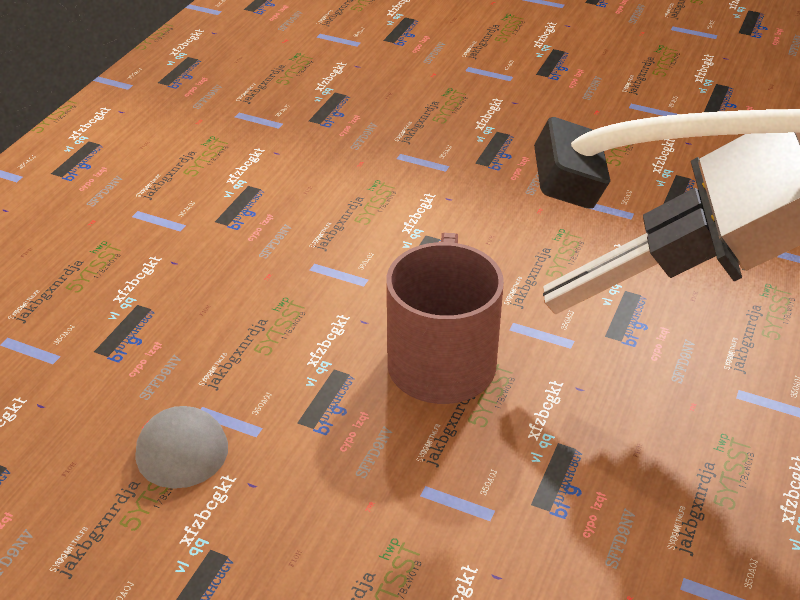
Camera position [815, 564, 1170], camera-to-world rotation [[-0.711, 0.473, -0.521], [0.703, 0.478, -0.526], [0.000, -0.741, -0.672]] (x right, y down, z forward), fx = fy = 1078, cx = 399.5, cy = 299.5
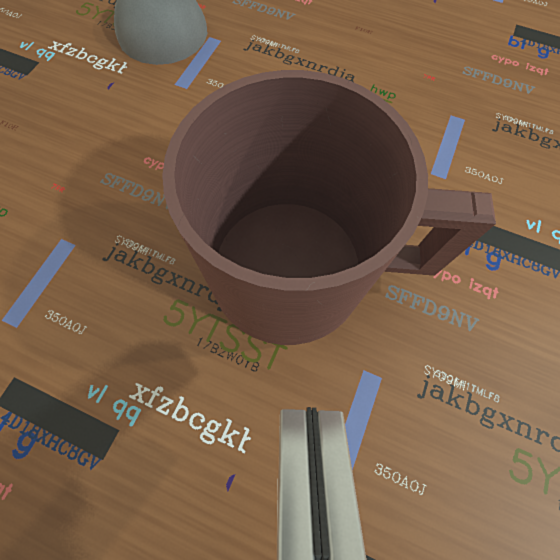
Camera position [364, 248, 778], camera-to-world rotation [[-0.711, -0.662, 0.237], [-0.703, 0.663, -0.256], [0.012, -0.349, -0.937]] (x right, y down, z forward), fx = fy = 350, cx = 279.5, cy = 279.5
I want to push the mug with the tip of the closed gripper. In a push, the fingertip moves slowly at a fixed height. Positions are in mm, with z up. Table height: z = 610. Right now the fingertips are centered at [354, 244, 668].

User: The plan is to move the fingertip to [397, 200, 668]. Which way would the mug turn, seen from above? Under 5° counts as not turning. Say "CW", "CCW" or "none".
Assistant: none

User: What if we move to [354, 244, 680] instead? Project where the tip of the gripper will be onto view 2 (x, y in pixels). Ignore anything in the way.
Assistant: [313, 424]

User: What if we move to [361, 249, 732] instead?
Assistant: [286, 433]

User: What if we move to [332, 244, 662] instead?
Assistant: [365, 482]

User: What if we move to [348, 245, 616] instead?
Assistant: [307, 433]
